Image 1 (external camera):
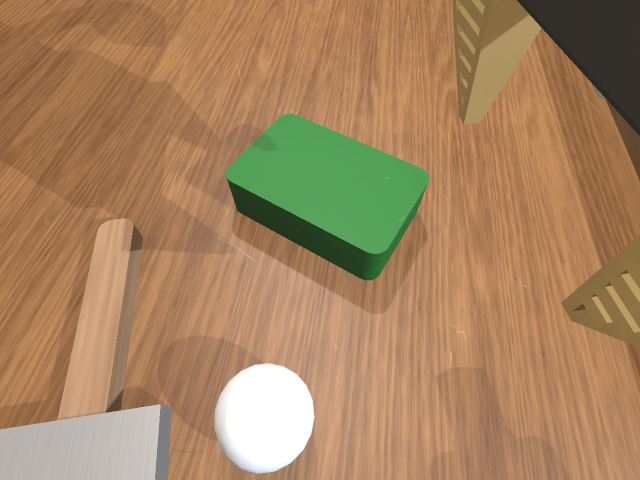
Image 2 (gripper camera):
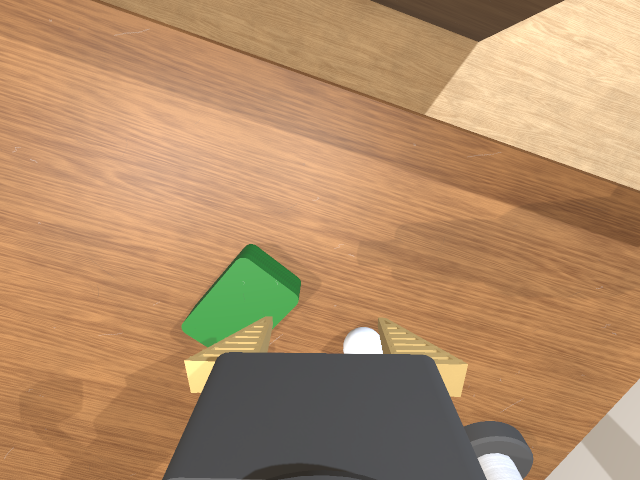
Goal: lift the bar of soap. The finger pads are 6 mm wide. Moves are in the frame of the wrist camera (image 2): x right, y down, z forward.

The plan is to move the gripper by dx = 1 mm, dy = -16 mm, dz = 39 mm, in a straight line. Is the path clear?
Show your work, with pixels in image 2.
Path of the gripper's tip: (325, 321) to (325, 284)
Height above the table: 88 mm to 46 mm
Nothing is in the way.
Answer: Yes

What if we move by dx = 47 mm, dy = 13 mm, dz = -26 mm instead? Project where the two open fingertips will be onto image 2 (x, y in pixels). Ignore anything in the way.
(357, 359) and (480, 361)

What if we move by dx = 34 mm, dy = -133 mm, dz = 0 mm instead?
(329, 96) and (435, 95)

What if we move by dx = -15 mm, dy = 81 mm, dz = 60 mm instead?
(265, 403) and (344, 404)

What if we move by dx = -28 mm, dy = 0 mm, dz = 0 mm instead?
(224, 320) and (329, 321)
